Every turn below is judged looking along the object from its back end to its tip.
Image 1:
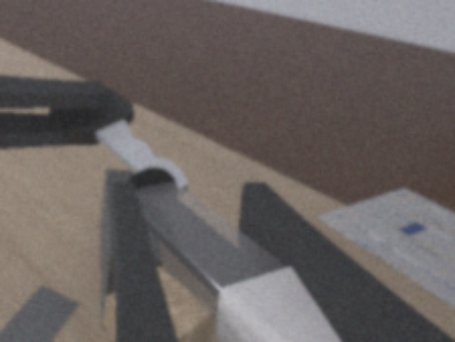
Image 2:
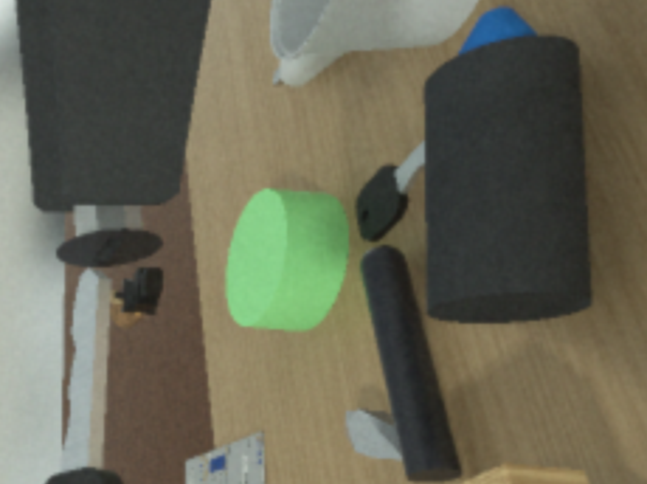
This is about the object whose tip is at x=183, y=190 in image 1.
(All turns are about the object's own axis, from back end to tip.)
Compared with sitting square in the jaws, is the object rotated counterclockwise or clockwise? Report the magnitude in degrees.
15° clockwise
